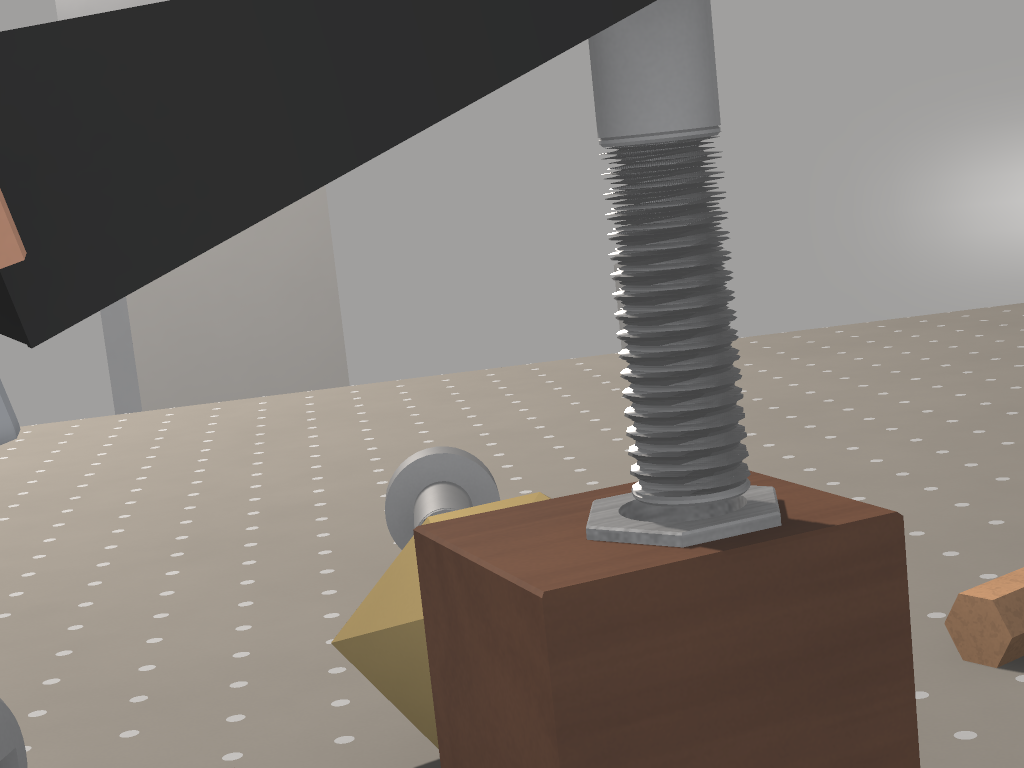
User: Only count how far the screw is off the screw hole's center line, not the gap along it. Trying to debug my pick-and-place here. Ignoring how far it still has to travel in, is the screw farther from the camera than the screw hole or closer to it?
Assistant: Closer
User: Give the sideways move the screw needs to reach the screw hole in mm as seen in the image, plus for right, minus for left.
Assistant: -1.7 mm
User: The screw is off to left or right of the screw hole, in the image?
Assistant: Right
